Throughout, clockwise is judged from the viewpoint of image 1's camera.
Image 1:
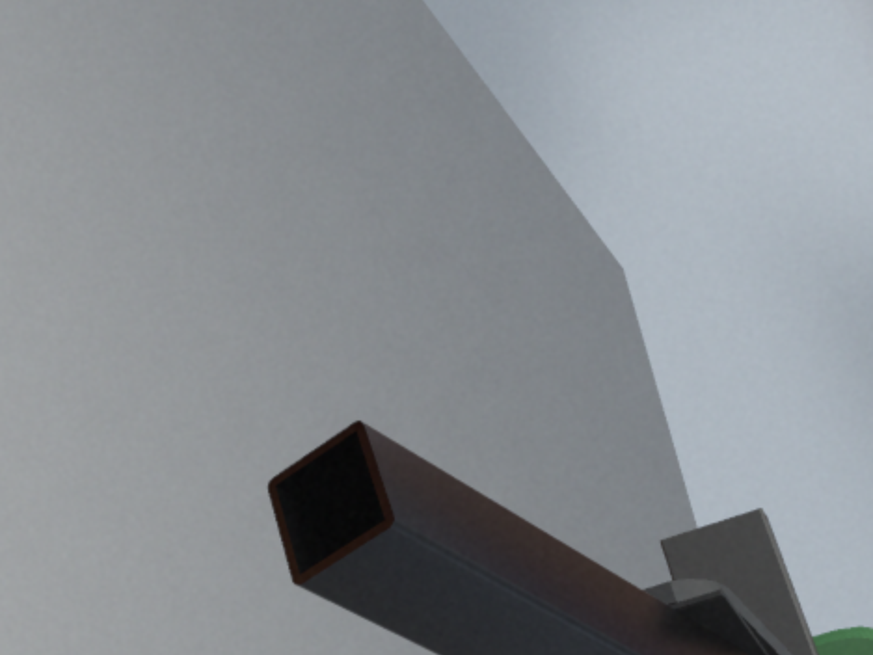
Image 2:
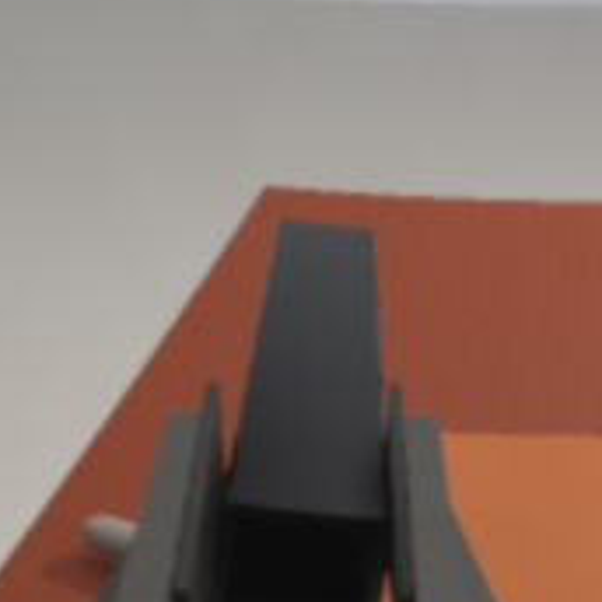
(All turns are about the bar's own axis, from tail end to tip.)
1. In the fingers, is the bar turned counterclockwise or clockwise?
Counterclockwise

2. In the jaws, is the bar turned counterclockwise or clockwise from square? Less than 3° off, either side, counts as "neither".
Counterclockwise
